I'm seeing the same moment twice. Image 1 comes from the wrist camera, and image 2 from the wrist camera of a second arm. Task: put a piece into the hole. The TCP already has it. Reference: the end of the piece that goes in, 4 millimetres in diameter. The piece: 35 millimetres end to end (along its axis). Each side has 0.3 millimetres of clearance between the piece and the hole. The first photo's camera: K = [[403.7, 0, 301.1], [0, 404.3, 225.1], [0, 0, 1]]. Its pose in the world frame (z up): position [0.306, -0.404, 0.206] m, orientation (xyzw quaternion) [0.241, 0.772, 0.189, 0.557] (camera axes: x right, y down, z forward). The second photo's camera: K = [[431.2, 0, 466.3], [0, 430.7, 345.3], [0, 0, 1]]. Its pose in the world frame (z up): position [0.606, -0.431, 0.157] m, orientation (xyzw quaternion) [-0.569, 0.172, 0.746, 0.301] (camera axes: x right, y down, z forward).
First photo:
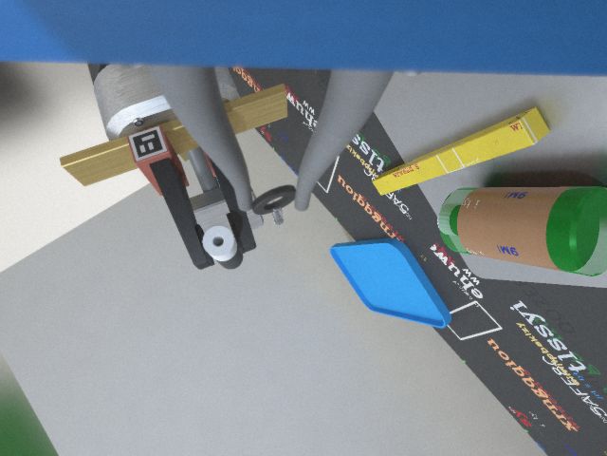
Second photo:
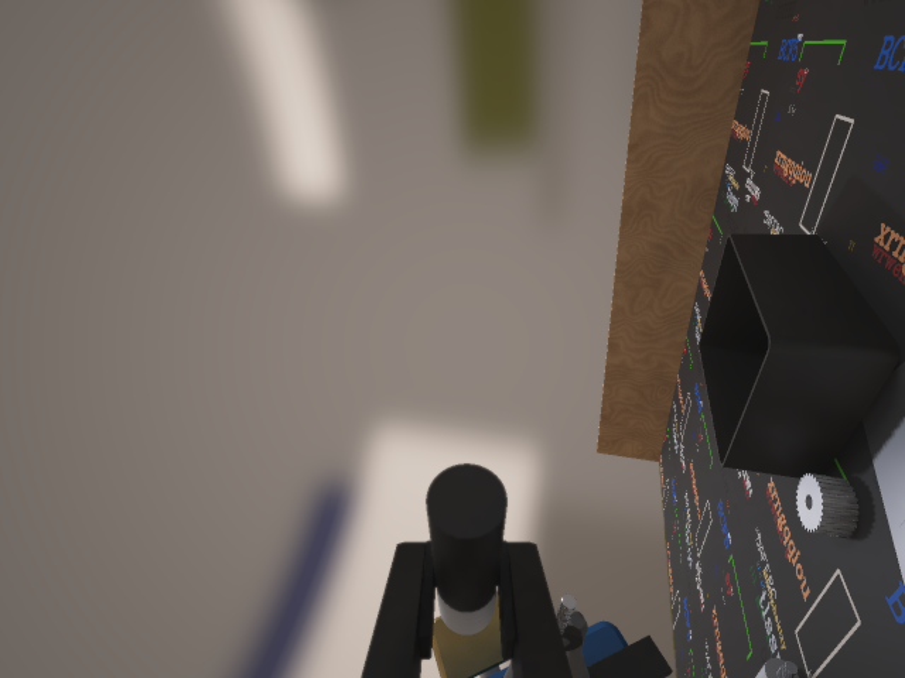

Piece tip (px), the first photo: [278, 220]
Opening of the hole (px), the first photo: [218, 240]
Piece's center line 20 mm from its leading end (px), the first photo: [275, 206]
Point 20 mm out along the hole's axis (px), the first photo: [211, 231]
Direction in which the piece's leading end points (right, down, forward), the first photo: [0.00, 0.26, 0.97]
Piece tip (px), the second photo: [569, 601]
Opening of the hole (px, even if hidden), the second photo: [466, 602]
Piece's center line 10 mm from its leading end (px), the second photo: [562, 616]
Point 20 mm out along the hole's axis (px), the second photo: [466, 628]
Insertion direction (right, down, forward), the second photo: [0.00, -0.75, -0.66]
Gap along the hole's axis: 10.7 mm
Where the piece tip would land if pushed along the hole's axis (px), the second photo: [576, 586]
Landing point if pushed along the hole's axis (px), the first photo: [278, 226]

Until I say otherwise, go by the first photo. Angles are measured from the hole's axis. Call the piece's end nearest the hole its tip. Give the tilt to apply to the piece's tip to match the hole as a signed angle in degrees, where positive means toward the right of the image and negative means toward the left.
-3°

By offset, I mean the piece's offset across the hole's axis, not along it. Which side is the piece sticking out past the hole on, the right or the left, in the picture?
right

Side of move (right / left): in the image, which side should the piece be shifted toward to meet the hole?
Left

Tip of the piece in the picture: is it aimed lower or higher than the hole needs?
lower

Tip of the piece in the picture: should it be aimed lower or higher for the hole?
higher

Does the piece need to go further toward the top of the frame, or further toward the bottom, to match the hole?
Further toward the bottom
